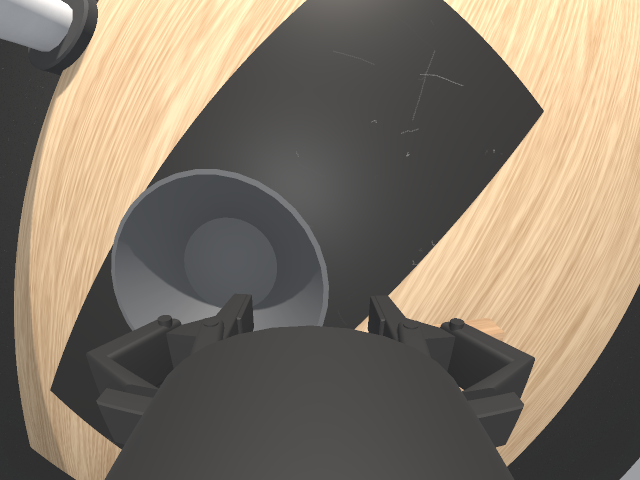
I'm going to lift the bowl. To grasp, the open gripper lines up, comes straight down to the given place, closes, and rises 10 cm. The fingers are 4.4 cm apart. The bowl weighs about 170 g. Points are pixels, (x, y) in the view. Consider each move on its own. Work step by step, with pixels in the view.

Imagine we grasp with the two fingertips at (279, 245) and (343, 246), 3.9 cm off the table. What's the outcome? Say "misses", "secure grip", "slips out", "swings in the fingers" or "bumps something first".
Way in: clear.
The fingers overlap it by 1.9 cm from their tips.
Width at the pads: 2.2 cm
Once gripped, the pads press on it about 25° from head-on.
Weight: about 170 g
Center of mass: (222, 274), 7.3 cm horizontally from the middle of where it's gripped
That's more twist than the pads can resist.
Answer: swings in the fingers

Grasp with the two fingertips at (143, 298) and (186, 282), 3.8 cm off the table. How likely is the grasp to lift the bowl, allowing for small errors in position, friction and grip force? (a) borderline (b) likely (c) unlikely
Way in: a finger hits the bowl at (122, 302).
Answer: c
